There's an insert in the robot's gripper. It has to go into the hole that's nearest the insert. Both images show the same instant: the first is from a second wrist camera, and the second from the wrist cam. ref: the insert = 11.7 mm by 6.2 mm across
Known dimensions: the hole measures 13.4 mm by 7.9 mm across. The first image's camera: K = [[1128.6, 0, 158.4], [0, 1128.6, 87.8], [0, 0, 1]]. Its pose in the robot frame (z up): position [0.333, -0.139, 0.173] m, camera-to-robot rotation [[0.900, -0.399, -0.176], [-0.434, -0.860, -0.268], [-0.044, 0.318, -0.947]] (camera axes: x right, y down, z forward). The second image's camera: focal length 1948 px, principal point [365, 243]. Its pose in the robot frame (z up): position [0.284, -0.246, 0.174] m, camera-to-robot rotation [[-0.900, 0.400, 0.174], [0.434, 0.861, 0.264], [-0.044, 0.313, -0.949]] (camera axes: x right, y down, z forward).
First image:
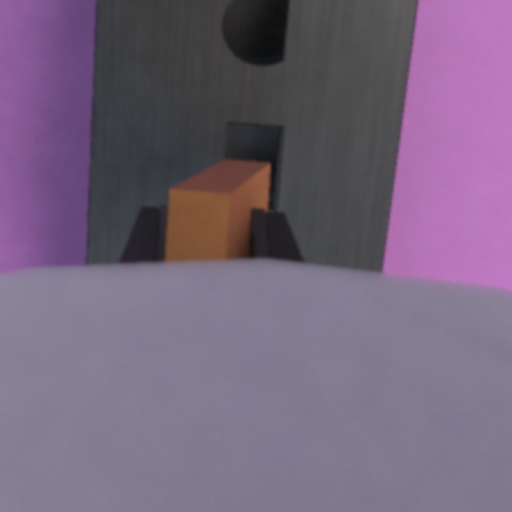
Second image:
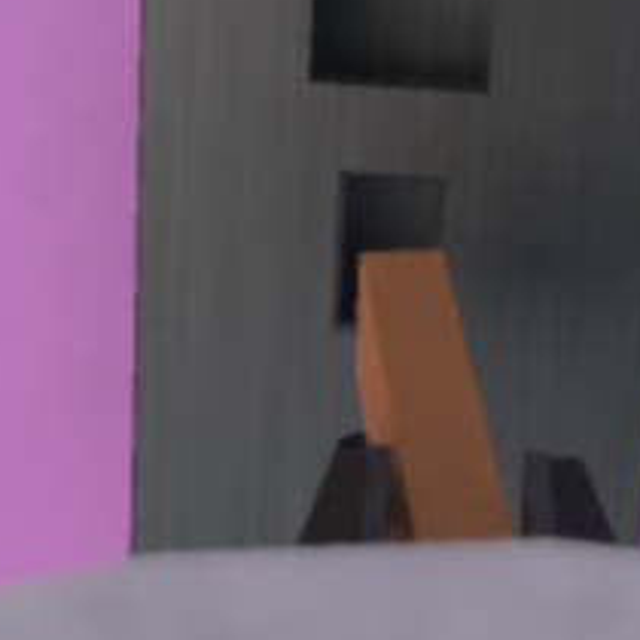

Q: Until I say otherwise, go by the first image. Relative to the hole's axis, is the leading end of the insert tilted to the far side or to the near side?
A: Far side
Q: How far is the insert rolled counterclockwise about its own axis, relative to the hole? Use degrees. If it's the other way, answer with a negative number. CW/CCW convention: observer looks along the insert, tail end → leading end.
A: +2
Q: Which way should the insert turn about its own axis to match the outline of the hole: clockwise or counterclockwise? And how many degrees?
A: Clockwise, 2 degrees
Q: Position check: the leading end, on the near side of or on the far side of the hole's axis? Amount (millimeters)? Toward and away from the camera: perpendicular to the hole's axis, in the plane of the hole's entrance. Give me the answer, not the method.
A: Near side, 0.4 mm
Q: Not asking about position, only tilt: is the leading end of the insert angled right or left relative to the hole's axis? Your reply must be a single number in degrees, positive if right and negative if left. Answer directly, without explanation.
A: +7
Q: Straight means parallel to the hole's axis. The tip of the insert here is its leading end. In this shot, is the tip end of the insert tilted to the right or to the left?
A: It's tilted to the right.
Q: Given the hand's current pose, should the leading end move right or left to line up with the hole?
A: Right
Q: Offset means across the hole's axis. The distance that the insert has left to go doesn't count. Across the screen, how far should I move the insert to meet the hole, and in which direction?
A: 1.2 mm to the right
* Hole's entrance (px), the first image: [250, 169]
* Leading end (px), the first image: [245, 203]
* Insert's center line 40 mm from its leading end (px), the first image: [197, 247]
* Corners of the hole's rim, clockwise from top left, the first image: [227, 125], [281, 129], [273, 211], [221, 208]
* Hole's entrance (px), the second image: [387, 256]
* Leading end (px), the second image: [397, 312]
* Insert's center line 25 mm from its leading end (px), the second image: [445, 536]
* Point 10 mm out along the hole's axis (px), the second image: [383, 296]
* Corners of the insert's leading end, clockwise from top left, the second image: [360, 253], [441, 250], [433, 368], [355, 372]
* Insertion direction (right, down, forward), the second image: [0.04, -0.31, 0.95]
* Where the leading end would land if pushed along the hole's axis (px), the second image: [402, 259]
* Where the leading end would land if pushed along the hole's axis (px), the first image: [242, 167]
